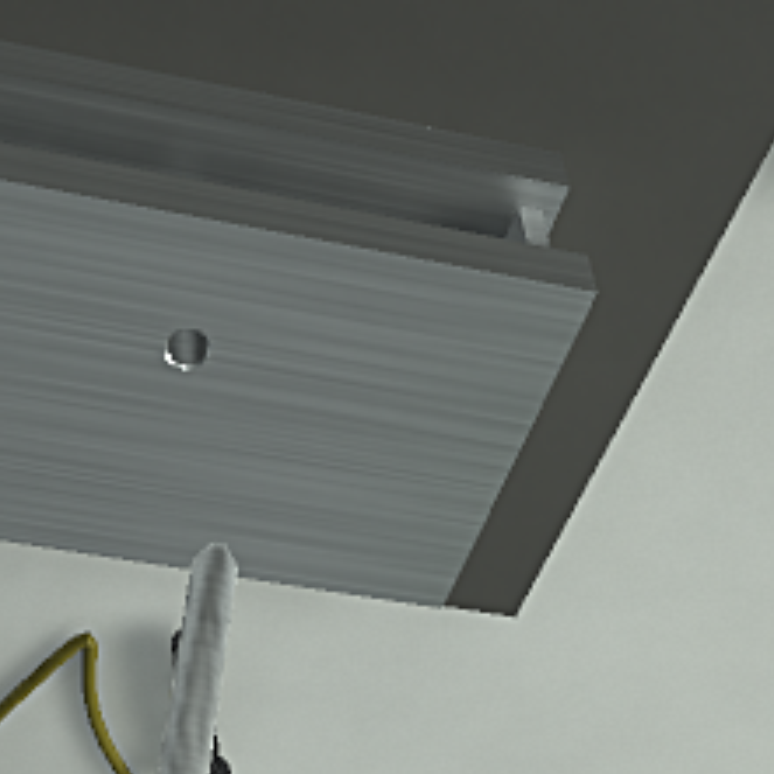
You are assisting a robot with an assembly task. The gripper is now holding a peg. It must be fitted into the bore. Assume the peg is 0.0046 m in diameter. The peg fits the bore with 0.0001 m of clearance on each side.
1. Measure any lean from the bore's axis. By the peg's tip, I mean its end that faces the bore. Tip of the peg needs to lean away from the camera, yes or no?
No
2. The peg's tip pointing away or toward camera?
away
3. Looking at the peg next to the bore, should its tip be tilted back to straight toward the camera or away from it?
Its tip should be tilted back toward the camera.
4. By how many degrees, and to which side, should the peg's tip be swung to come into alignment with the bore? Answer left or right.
7 degrees, left
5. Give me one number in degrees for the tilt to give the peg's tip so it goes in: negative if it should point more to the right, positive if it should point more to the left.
+7°
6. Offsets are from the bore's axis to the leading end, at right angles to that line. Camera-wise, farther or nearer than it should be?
Nearer
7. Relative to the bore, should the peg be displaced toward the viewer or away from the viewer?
Away from the viewer
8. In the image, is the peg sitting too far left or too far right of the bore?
Right
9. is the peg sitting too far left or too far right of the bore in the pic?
too far right
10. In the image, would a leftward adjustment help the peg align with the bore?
Yes
